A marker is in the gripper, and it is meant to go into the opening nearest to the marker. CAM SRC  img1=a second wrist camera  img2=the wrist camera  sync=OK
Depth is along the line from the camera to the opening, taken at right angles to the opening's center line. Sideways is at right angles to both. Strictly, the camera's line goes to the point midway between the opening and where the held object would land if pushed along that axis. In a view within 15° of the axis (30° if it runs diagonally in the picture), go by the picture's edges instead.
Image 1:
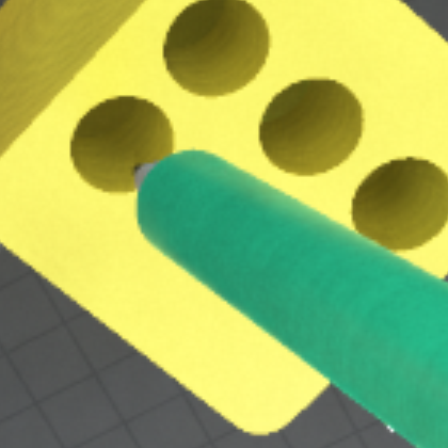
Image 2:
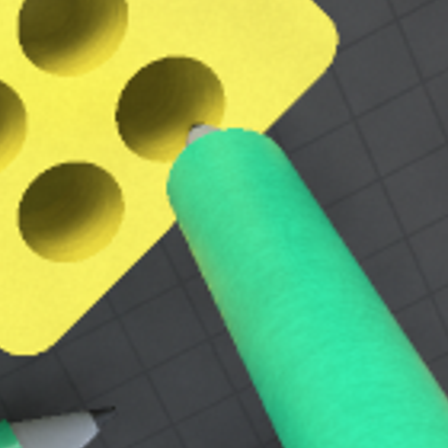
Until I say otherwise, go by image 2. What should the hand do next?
Tilt the marker's rear end 8° right and 8° toward the top of the picture, pivoting on its leading end. Then push it straight in.
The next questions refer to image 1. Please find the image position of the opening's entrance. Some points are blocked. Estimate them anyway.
x=122, y=145
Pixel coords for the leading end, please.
x=137, y=170
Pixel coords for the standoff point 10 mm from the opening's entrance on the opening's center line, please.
x=137, y=170
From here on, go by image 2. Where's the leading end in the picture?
x=196, y=127
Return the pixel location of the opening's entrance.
x=170, y=109
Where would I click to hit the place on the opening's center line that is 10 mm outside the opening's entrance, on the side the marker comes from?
x=196, y=127
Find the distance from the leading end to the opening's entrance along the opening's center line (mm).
10.0
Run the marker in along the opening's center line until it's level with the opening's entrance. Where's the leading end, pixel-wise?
x=170, y=109
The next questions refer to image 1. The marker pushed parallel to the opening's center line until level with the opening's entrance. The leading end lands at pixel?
x=122, y=145
